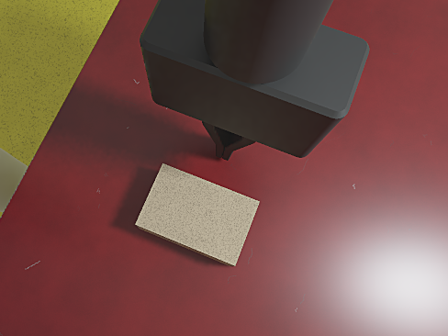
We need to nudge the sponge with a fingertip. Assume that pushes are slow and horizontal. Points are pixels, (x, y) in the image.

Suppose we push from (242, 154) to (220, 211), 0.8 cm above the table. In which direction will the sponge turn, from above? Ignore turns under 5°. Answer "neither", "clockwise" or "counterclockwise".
clockwise
